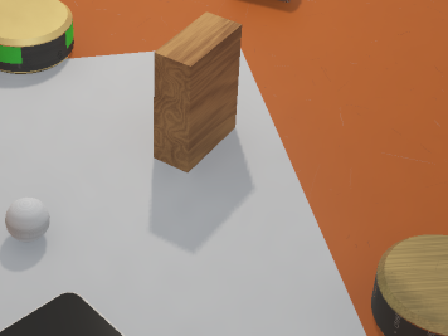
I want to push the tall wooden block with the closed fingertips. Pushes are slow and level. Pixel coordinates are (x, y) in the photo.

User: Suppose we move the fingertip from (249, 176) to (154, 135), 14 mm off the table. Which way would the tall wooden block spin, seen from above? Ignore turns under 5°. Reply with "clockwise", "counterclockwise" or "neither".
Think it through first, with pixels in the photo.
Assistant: In the photo, it goes mostly left.
The center of mass is at (197, 92). Projected to the push's height, it's at (195, 127).
The push's line passes below the center of mass.
Pushing left, below the center of mass, turns it clockwise.
Answer: clockwise
